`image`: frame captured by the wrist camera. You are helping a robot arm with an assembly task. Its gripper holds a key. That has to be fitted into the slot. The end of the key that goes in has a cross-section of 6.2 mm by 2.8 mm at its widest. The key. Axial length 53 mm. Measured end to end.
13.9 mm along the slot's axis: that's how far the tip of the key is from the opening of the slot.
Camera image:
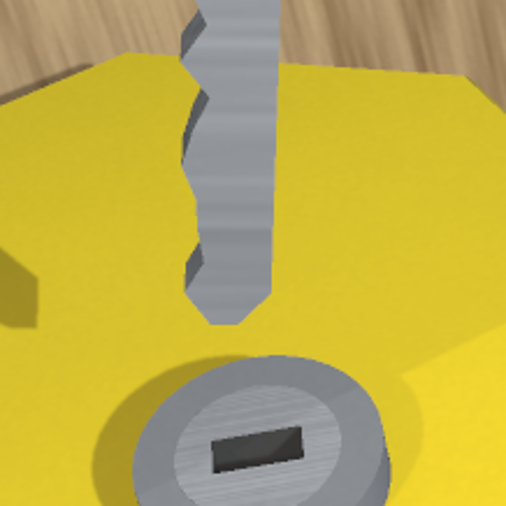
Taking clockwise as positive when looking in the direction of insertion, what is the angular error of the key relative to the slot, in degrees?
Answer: 3°
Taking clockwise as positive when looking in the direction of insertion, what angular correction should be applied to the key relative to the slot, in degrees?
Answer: -3°
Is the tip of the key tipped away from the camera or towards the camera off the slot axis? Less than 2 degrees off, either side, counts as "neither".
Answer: away
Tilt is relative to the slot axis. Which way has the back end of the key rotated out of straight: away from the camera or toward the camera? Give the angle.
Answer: Toward the camera, 5°
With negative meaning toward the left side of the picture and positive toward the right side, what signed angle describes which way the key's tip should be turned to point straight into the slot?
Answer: +10°
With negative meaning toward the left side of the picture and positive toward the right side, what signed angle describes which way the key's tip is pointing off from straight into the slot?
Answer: -10°
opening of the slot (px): [257, 449]
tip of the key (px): [224, 309]
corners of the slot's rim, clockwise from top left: [211, 441], [301, 425], [304, 458], [213, 474]
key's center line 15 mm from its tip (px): [226, 144]
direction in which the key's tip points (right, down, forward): [-0.03, 0.83, 0.56]
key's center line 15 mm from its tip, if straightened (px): [182, 139]
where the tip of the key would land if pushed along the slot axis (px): [258, 449]
